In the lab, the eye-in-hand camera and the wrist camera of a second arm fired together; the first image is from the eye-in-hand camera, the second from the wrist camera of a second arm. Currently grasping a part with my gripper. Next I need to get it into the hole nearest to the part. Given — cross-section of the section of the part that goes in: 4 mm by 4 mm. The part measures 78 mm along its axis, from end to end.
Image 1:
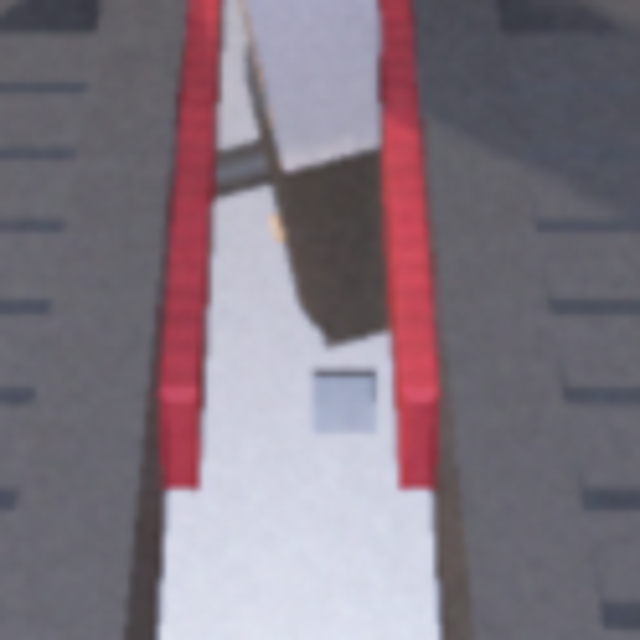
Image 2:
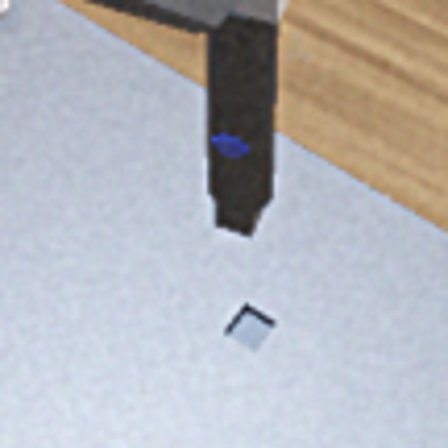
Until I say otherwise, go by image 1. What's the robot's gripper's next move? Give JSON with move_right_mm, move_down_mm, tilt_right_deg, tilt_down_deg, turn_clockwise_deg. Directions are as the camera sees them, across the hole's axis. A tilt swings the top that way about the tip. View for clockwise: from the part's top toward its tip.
{"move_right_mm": 0.1, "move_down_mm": -0.1, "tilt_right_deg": 4, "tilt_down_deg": 1, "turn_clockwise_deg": 15}
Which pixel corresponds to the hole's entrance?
(344, 401)
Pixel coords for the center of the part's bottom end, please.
(349, 309)
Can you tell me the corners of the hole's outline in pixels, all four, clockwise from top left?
(311, 369), (376, 369), (376, 434), (311, 434)
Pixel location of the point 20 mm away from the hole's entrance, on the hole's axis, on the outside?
(349, 326)
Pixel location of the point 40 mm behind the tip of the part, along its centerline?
(309, 53)
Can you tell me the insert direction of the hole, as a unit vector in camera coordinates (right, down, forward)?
[0.00, 0.42, 0.91]
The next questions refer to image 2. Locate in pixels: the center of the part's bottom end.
(240, 217)
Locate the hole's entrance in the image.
(250, 327)
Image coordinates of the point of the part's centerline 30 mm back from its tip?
(241, 45)
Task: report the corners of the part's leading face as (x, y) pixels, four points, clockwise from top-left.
(228, 195), (265, 208), (251, 240), (214, 227)
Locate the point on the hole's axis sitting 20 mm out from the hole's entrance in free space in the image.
(242, 240)
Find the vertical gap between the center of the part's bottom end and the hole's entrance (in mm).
24.5 mm
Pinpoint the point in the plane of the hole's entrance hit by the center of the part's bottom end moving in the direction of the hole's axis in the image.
(249, 326)
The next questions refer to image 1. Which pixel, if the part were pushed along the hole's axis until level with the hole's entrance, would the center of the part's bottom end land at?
(342, 403)
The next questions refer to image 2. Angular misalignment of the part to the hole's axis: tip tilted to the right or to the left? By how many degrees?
left, 2.9°
